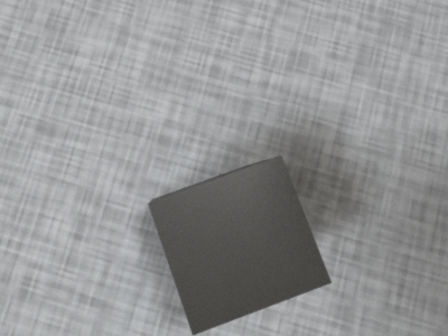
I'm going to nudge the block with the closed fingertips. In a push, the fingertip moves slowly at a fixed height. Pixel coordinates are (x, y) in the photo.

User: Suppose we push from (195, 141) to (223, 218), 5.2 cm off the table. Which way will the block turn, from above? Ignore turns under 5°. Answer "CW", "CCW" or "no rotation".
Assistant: no rotation
